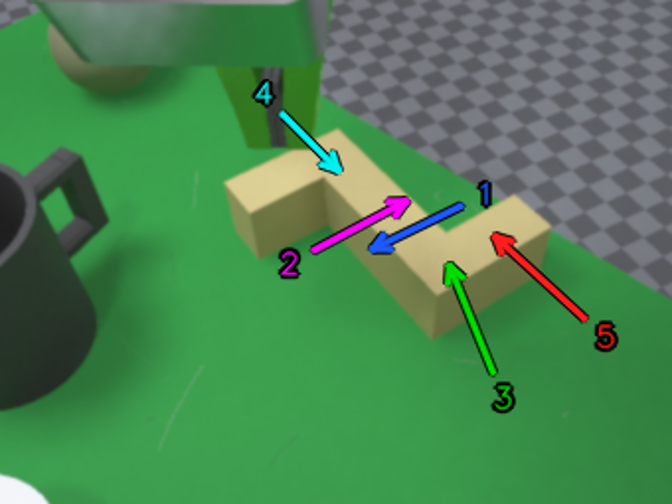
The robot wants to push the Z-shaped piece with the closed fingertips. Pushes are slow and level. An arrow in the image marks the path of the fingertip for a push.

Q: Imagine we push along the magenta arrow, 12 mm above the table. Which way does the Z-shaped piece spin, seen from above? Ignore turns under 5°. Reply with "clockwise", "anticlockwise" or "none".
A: clockwise

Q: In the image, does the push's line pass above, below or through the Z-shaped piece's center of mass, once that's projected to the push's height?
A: Above it

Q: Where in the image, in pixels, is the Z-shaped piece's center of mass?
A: (382, 228)

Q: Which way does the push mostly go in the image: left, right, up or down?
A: right
